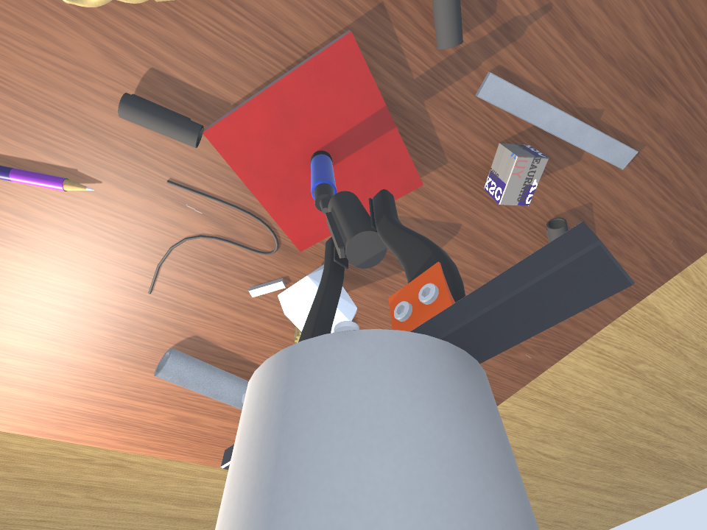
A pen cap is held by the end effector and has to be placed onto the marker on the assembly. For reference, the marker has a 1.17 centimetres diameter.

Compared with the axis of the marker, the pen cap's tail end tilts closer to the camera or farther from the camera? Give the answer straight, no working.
Closer

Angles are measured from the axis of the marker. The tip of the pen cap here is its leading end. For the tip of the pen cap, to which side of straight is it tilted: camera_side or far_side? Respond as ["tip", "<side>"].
["tip", "far_side"]

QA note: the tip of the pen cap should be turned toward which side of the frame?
Right

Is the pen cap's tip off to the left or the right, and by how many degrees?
The left, 6°

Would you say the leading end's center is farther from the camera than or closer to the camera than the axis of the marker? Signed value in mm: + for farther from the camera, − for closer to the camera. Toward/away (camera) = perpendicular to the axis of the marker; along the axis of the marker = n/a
-10
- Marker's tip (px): (325, 210)
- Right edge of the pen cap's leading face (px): (360, 204)
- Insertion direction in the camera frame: [-0.10, -0.59, 0.80]
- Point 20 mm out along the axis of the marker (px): (327, 230)
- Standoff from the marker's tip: 17 mm
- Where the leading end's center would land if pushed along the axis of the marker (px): (341, 191)
